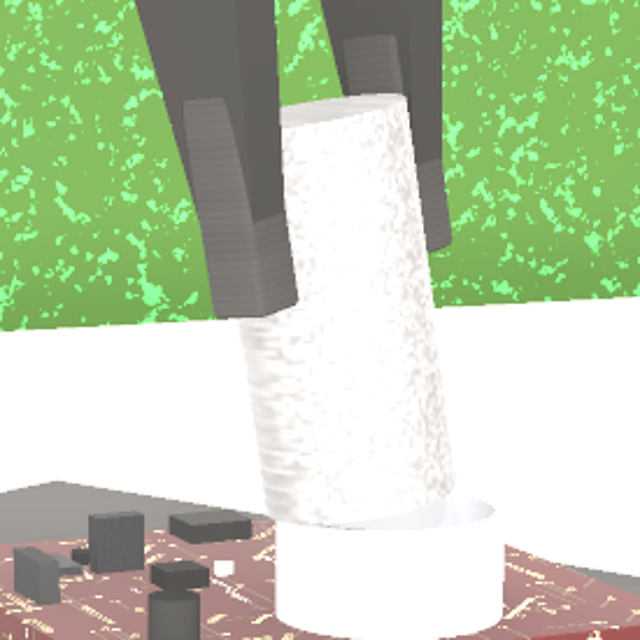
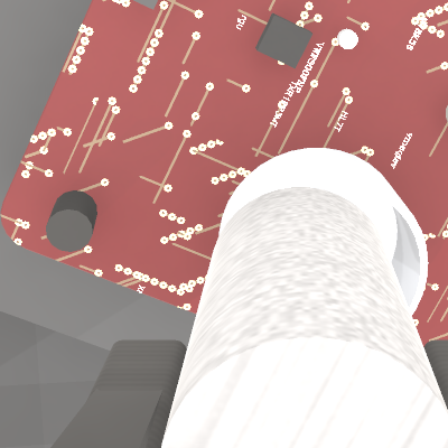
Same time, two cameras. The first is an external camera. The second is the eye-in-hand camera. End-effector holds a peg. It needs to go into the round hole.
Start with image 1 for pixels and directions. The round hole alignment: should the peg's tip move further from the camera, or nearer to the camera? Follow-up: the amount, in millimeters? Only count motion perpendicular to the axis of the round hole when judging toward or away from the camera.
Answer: further, 3.0 mm
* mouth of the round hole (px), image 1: (390,508)
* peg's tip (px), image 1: (361,496)
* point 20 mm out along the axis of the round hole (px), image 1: (392,371)
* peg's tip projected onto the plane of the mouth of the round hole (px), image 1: (361,512)
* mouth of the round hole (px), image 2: (327,274)
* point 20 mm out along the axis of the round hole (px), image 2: (354,338)
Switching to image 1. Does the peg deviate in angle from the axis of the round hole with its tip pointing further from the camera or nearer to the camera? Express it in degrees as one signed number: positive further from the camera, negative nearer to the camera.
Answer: 2.6
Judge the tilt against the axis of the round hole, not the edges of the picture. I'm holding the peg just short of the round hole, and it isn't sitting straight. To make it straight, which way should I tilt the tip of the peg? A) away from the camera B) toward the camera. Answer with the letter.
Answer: B
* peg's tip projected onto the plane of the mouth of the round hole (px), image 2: (297,267)
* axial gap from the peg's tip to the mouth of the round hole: 2.3 mm
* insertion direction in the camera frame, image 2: [-0.13, -0.27, 0.95]
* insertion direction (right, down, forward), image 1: [0.01, 0.96, 0.28]
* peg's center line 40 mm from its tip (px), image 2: (306,400)
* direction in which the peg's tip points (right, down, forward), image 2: [0.00, -0.18, 0.98]
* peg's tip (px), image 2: (299,273)
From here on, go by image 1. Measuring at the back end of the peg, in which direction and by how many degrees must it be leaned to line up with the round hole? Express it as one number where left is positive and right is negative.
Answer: -8.9°
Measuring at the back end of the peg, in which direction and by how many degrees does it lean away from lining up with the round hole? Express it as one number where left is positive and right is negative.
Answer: +8.9°
